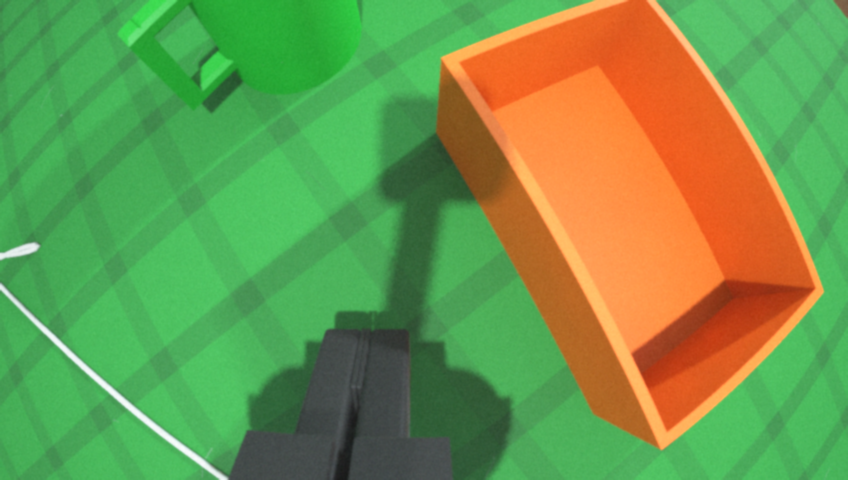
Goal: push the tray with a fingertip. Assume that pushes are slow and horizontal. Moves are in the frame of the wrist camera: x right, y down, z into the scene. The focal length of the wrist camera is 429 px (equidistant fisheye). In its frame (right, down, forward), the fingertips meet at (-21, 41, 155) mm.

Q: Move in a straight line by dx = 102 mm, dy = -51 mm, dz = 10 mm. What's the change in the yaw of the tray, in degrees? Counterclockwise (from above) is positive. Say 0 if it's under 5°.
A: 0
